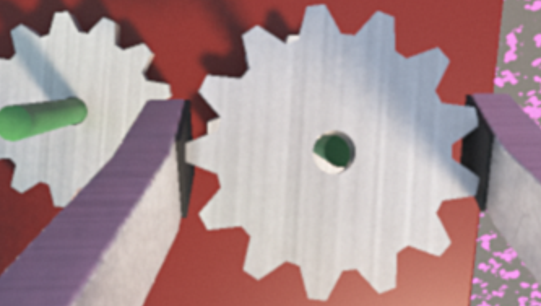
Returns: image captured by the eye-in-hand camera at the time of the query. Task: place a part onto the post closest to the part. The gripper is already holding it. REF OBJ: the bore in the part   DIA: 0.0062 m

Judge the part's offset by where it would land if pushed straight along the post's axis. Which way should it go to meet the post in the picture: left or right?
Right

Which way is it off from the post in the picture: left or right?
Left

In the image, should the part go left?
No

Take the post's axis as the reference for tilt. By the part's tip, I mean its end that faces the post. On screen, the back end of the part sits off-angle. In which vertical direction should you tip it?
Down

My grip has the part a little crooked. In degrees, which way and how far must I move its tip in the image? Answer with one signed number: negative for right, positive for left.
5°
